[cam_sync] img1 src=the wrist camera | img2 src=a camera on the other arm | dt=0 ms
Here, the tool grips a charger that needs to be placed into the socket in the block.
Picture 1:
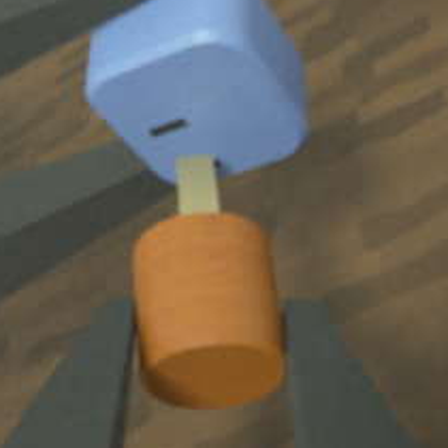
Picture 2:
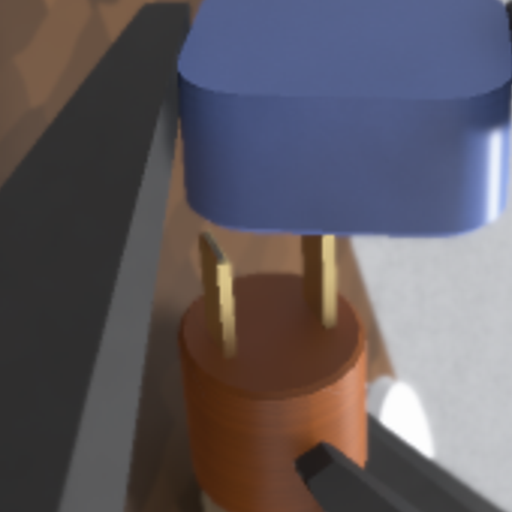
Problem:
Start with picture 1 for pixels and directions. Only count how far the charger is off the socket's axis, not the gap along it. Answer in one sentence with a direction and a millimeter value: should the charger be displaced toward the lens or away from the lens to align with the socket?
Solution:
It should be displaced 3.1 mm toward the lens.
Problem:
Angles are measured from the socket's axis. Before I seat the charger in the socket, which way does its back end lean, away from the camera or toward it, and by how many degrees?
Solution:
Toward the camera, by 3 degrees.
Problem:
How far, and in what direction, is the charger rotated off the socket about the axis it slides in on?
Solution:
29 degrees clockwise
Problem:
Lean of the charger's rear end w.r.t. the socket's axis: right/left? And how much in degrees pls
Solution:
6° right
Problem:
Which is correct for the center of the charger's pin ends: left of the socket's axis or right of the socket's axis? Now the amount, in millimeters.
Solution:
1.6 mm right
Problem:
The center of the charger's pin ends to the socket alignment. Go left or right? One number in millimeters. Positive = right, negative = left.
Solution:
-1.6
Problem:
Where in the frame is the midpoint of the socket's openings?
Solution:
(186, 148)
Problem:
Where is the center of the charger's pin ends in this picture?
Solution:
(194, 181)
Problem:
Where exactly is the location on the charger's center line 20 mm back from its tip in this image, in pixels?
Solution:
(204, 272)
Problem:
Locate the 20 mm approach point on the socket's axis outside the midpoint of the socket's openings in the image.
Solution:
(183, 241)
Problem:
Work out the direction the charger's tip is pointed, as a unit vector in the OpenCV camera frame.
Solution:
[-0.08, -0.75, 0.65]
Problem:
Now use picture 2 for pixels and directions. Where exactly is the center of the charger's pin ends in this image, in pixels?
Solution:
(265, 231)
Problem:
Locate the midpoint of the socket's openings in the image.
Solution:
(296, 194)
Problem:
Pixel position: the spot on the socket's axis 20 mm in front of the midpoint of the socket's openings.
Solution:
(299, 336)
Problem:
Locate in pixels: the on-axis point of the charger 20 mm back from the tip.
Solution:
(272, 356)
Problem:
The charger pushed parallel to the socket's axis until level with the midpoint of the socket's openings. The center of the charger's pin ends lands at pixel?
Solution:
(264, 194)
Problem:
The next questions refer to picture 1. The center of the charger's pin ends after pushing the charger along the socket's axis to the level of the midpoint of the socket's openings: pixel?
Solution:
(195, 159)
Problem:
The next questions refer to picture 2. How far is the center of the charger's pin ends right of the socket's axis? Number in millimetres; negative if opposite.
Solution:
-3.5
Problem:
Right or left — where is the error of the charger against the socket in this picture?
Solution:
Left
